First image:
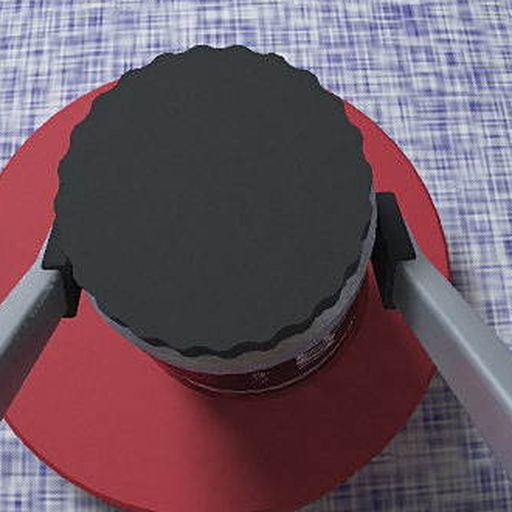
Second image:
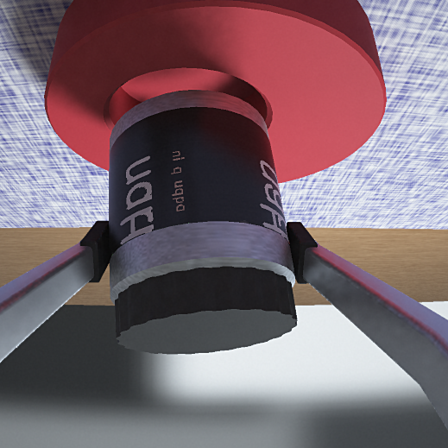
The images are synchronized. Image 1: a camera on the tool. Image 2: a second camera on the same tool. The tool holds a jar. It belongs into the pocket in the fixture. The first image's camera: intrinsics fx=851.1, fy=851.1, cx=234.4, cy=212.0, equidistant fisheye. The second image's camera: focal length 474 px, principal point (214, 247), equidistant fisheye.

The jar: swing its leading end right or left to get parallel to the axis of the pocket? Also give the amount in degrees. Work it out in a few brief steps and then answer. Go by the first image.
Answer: Leading end at (245, 278)
50 mm back along its center line: (225, 227)
If it were straight, that would be at (247, 195)
The difference has a component of 21.1 px left
At about 4.91 px/mm, that's 21.1 / 4.91 = 4.3 mm
Its back end leans asin(4.3 / 50) = 5° that way, so its leading end points right
=> left, 5°

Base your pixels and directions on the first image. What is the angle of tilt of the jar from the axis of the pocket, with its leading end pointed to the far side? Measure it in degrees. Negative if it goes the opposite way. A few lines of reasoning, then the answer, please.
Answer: If it were straight, the jar would be seen about 20° from end-on
It's seen about 13° from end-on
Its back end leans 20 - 13 = 7° to the near side, so its leading end points to the far side
=> +7

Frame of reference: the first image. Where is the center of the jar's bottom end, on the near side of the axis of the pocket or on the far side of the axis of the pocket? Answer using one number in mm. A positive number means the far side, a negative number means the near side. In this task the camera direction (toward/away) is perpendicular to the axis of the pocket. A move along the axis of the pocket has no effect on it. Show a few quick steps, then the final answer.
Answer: The first image: leading end at (245, 278), pocket at (246, 280)
The second image: leading end at (188, 139), pocket at (187, 119)
Let g be the gap along the axis, d the offset away from the first image's camera, and s the offset to the right in the first image
s ≈ -0.4 mm
In the first image it looks 0.6 mm out along the axis: 0.34 g + 0.94 d = 0.6
In the second image it looks 7.7 mm out along the axis: 0.85 g + 0.52 d - 0.02 s = 7.7
Solving: g = 11.1 mm, d = -3.4 mm
=> -3.4
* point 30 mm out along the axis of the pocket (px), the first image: (247, 238)
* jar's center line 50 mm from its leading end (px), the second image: (200, 261)
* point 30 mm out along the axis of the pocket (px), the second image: (186, 188)
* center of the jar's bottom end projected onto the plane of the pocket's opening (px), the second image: (189, 114)
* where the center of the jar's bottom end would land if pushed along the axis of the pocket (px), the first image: (244, 292)
